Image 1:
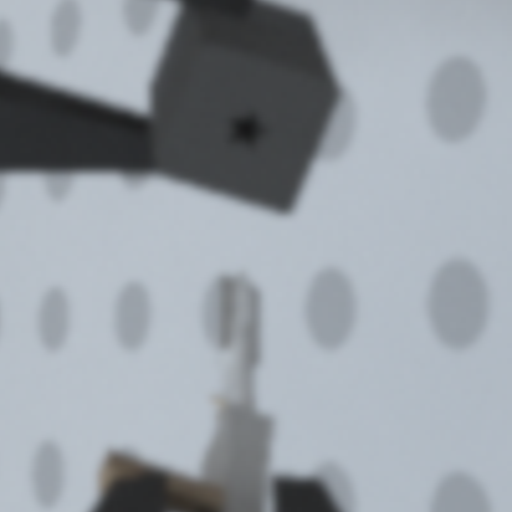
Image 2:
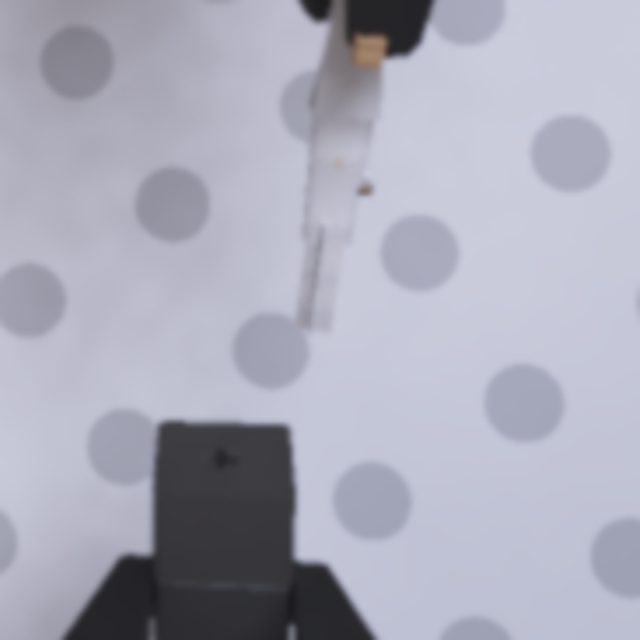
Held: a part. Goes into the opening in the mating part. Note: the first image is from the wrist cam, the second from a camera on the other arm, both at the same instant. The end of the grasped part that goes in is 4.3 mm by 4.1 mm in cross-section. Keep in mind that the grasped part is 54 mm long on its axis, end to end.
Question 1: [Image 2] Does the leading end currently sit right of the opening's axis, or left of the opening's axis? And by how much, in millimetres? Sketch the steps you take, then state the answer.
Leading end at (314, 327), opening at (224, 457)
Gap along the axis ≈ 17.2 mm
Pushed straight in, it lands at (309, 456)
Its miss has a component of 85.2 px right
Scale that way ≈ 8.45 px/mm
Offset = 85.2 / 8.45 = 10.1 mm
Answer: 10.1 mm right
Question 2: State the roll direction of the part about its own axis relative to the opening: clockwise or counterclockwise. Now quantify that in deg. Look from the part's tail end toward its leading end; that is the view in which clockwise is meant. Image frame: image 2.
Unclear from this view: somewhere between 18° clockwise and 14° counterclockwise. A closer look or another angle would help.
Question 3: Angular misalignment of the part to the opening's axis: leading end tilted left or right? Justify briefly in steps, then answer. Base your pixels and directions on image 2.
Leading end at (314, 327)
30 mm back along its center line: (349, 80)
If it were straight, that would be at (323, 74)
The difference has a component of 25.1 px right
At about 9.67 px/mm, that's 25.1 / 9.67 = 2.6 mm
Its tail end leans asin(2.6 / 30) = 5° that way, so its leading end points left
Answer: Left
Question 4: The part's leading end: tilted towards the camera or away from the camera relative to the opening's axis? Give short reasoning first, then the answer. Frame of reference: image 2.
Leading end at (314, 327)
30 mm back along its center line: (349, 80)
If it were straight, that would be at (323, 74)
The difference has a component of 4.4 px towards the camera
At about 2.59 px/mm, that's 4.4 / 2.59 = 1.7 mm
Its tail end leans asin(1.7 / 30) = 3° that way, so its leading end points away from the camera
Answer: Away
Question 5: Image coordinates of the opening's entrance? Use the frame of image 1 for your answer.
(248, 131)
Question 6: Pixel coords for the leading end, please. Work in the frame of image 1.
(237, 285)
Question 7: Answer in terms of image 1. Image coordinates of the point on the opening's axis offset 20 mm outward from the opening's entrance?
(266, 209)
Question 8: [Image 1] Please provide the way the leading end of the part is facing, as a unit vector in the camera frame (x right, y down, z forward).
[0.10, -0.35, 0.93]
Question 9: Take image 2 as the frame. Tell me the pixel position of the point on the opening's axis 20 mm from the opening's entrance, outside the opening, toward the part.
(225, 307)
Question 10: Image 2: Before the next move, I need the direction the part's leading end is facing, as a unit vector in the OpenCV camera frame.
[-0.05, 0.91, 0.42]
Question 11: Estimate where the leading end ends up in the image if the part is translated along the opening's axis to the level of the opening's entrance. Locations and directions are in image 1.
(224, 213)
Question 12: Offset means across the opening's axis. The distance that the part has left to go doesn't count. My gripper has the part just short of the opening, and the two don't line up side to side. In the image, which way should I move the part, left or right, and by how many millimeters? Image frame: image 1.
Right, 4.4 mm
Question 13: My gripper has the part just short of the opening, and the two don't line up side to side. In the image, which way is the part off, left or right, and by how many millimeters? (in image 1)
Left, 4.4 mm
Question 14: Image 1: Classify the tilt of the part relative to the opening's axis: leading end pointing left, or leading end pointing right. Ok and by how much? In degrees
5° right
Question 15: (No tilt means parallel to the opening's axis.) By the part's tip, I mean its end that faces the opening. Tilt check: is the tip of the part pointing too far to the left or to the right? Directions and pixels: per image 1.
right
